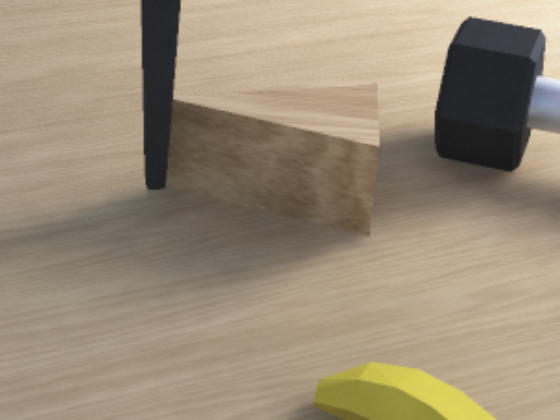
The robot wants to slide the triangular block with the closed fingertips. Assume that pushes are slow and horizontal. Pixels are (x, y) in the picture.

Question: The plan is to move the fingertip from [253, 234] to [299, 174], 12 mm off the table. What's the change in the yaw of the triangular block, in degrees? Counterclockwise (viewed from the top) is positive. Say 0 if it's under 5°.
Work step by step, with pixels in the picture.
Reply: In the picture, it goes mostly up.
The center of mass is at [303, 152]. Projected to the push's height, it's at [301, 171].
The push's line passes through the center of mass.
Pushing up, through the center of mass, slides it with almost no turn.
Answer: 0
